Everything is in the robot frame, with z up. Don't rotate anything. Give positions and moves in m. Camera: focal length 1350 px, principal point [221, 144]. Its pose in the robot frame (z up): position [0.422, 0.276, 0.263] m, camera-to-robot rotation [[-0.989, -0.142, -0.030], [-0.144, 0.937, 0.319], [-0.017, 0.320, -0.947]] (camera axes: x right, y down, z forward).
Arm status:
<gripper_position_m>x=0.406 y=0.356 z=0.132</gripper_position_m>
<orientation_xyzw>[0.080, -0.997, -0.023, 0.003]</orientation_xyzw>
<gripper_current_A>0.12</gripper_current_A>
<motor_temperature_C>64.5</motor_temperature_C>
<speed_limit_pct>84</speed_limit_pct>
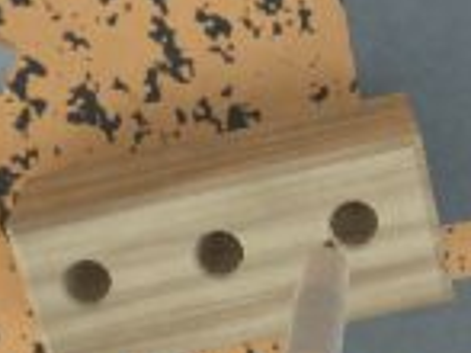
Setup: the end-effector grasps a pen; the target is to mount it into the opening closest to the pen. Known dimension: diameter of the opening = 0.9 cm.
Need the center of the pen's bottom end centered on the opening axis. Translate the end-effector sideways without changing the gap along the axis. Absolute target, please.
x=0.400 y=0.357 z=0.132
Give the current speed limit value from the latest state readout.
84%
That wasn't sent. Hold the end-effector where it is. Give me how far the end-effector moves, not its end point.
x=0.000 y=0.000 z=0.000
